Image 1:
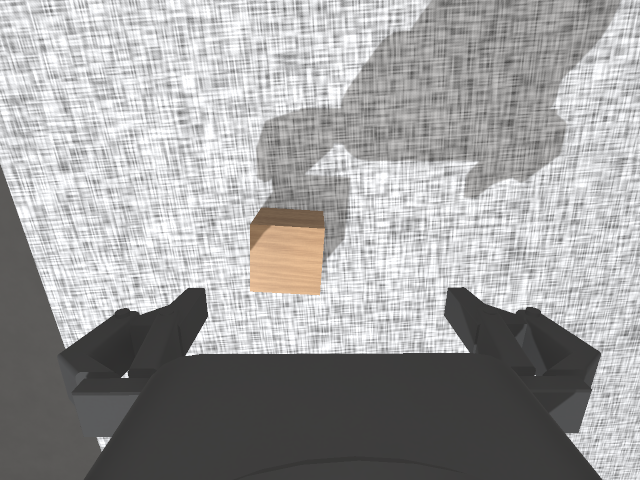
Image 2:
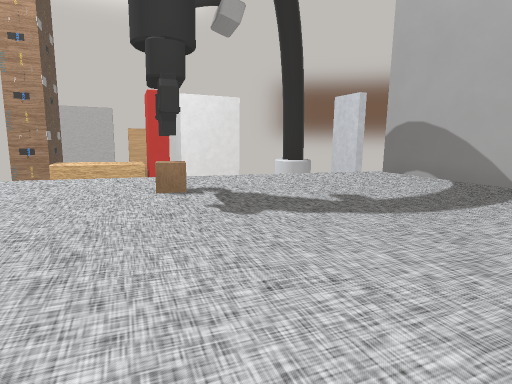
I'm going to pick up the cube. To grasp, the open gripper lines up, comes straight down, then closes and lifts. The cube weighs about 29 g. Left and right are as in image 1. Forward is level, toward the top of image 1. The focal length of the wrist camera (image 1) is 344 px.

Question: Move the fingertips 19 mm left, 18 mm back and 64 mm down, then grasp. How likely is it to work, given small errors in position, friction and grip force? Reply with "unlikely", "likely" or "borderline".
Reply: borderline

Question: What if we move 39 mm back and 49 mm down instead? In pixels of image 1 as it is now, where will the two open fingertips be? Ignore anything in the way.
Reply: [238, 320] and [408, 319]

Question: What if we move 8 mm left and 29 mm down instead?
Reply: [209, 273] and [409, 273]

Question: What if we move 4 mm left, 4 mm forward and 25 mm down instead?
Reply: [212, 269] and [419, 268]

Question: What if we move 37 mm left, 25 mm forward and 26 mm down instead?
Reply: [137, 228] and [352, 228]
